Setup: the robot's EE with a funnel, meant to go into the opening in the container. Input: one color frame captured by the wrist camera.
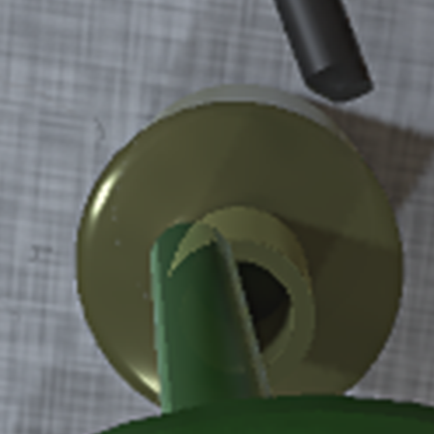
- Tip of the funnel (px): [191, 260]
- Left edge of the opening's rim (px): [180, 318]
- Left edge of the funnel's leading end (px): [150, 262]
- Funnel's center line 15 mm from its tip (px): [205, 341]
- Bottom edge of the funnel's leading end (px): [193, 297]
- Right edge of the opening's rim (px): [293, 316]
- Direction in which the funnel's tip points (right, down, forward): [-0.19, -0.57, 0.80]
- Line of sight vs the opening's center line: 10°
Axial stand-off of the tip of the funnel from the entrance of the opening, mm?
Hard to tell from nearly end-on: about 9 to 26 mm. A look from the side would help.
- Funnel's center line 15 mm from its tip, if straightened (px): [183, 288]
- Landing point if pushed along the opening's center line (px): [200, 229]
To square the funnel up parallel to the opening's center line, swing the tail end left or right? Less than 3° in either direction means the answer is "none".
Left
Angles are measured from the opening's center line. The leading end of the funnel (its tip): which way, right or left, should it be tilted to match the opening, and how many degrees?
Right, 5°
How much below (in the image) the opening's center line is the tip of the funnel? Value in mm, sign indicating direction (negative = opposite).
-8.4
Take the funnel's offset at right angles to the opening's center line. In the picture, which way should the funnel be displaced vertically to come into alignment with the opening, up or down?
Down
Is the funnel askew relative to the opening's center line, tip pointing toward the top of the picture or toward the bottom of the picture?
Up
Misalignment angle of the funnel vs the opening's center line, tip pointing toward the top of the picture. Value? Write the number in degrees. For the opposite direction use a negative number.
16
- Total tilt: 17°
